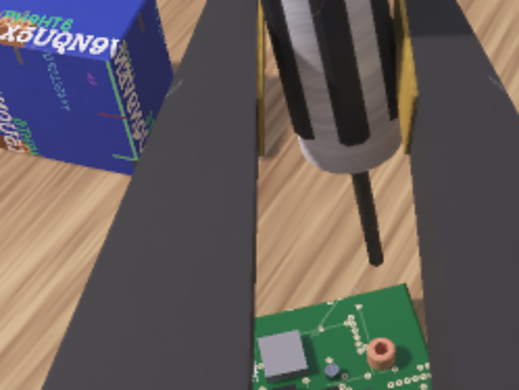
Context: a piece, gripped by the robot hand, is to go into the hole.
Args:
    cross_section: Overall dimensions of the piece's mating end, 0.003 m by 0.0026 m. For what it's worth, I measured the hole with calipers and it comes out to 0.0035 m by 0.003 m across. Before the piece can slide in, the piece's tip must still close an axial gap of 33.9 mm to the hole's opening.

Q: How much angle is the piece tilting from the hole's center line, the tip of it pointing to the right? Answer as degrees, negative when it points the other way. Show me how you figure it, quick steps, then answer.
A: Tip at [376, 261]
50 mm back along its center line: [336, 59]
If it were straight, that would be at [369, 68]
The difference has a component of 33.0 px to the left
At about 6.74 px/mm, that's 33.0 / 6.74 = 4.9 mm
Its rear end leans asin(4.9 / 50) = 6° that way, so its tip points to the right
Answer: 6

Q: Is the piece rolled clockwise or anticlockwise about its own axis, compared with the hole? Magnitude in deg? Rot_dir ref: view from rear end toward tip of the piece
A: Can't tell exactly from this view: somewhere between 18° clockwise and 22° anticlockwise. I'd look again from closer, or from another side.

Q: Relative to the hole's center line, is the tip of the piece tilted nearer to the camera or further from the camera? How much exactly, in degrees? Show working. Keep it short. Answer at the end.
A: Tip at [376, 261]
50 mm back along its center line: [336, 59]
If it were straight, that would be at [369, 68]
The difference has a component of 12.0 px further from the camera
At about 4.68 px/mm, that's 12.0 / 4.68 = 2.6 mm
Its rear end leans asin(2.6 / 50) = 3° that way, so its tip points nearer to the camera
Answer: 3° nearer
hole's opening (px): [381, 348]
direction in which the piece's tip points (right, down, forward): [0.23, 0.81, 0.54]
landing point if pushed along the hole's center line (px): [378, 349]
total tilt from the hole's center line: 6°
